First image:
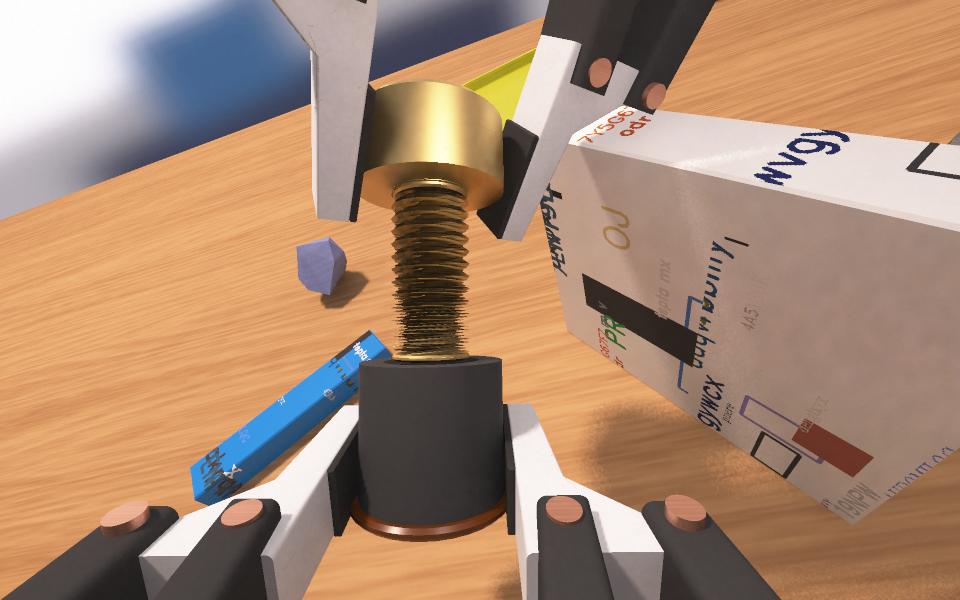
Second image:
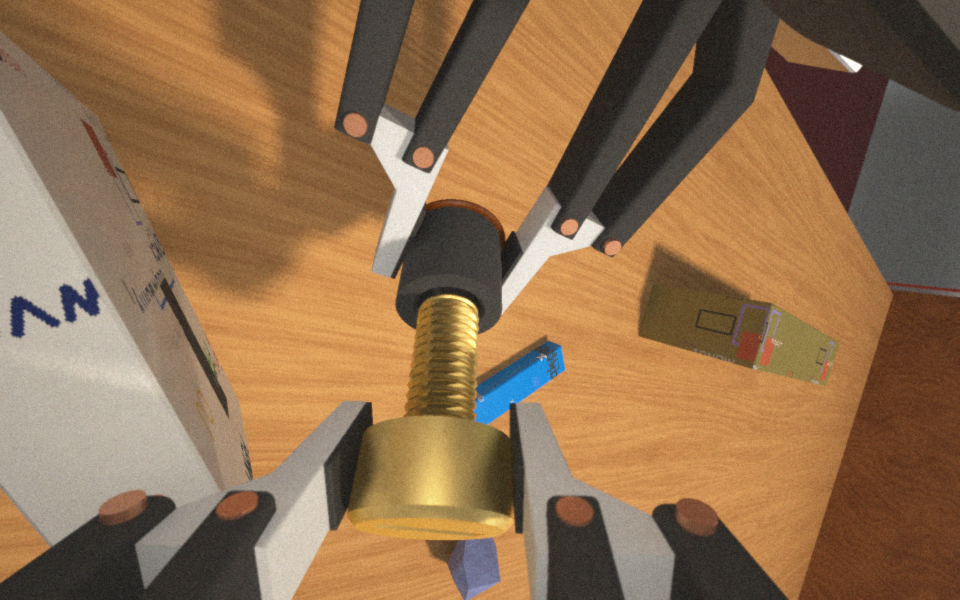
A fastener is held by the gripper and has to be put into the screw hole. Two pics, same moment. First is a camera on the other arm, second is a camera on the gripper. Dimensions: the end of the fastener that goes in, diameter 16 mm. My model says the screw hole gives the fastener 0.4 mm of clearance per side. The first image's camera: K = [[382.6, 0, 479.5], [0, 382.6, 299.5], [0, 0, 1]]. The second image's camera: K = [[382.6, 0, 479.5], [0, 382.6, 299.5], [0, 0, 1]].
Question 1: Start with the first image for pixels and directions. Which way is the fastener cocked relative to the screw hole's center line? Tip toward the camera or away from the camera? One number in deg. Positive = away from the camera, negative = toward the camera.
0
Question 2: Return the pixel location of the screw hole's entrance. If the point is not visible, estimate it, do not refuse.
(432, 360)
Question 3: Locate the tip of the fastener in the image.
(431, 359)
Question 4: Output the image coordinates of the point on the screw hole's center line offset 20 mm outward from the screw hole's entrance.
(431, 261)
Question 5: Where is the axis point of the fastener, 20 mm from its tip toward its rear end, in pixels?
(430, 261)
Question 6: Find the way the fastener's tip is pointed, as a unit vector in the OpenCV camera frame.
[0.02, 1.00, -0.07]
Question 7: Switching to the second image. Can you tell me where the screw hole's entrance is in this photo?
(449, 309)
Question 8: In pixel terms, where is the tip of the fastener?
(449, 311)
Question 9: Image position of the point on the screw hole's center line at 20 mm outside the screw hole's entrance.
(443, 379)
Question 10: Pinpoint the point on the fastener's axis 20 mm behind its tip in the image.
(443, 380)
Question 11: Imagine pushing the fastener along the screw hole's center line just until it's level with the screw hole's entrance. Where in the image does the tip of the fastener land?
(449, 310)
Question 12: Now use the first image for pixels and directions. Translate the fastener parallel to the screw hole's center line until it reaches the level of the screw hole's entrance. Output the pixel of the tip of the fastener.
(431, 360)
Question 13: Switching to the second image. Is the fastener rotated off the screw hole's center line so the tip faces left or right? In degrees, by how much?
0°
